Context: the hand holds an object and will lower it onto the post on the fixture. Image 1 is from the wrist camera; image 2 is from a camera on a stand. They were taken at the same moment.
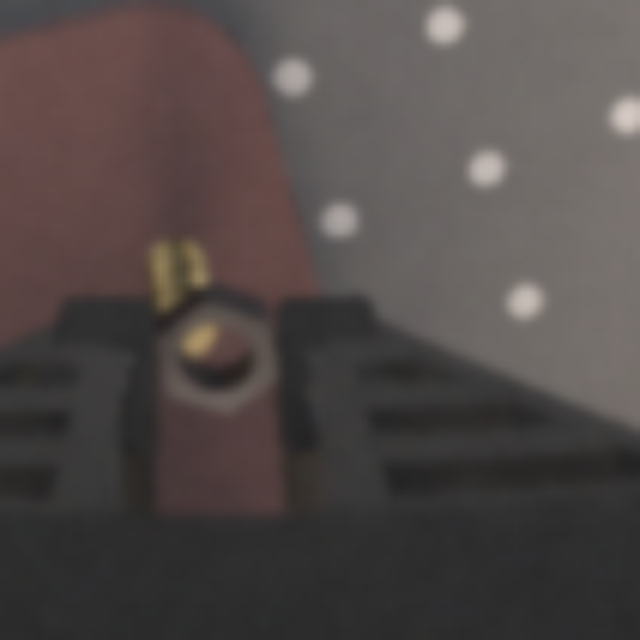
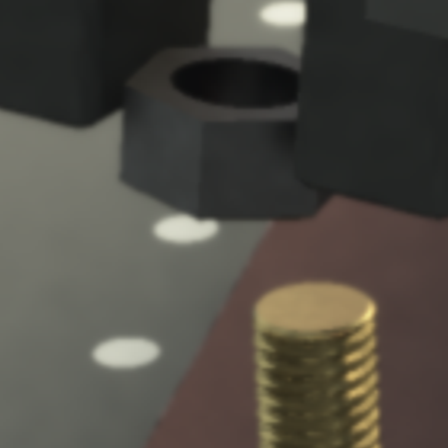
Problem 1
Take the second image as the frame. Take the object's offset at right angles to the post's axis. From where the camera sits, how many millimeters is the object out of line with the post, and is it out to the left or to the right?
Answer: 3.4 mm, to the left

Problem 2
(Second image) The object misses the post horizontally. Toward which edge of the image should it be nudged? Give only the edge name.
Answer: right

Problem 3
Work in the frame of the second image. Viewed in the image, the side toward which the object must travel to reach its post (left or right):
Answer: Right

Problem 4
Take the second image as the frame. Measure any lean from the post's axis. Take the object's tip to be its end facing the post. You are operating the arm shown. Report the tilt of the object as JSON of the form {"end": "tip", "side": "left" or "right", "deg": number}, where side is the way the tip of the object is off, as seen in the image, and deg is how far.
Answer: {"end": "tip", "side": "left", "deg": 6}

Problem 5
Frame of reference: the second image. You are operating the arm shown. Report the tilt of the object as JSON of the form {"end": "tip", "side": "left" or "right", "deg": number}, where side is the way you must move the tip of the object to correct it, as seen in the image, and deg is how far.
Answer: {"end": "tip", "side": "right", "deg": 6}

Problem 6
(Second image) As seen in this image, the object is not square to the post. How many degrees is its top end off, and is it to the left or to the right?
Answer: 6 degrees, to the right

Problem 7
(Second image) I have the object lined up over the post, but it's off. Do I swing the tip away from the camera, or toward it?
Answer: Away from the camera.

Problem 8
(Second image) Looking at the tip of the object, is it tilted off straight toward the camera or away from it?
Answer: Toward

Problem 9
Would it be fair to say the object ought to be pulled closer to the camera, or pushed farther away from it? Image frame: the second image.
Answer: pushed

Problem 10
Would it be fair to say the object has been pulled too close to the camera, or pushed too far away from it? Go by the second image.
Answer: pulled

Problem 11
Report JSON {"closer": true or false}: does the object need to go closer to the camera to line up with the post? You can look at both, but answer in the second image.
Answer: {"closer": false}
